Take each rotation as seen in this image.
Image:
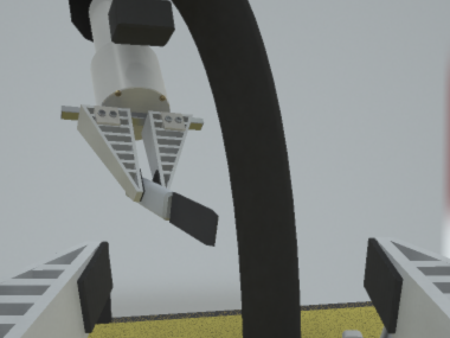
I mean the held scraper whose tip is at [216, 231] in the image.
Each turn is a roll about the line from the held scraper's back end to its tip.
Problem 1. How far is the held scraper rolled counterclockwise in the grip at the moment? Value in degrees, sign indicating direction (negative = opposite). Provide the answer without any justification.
-1.7
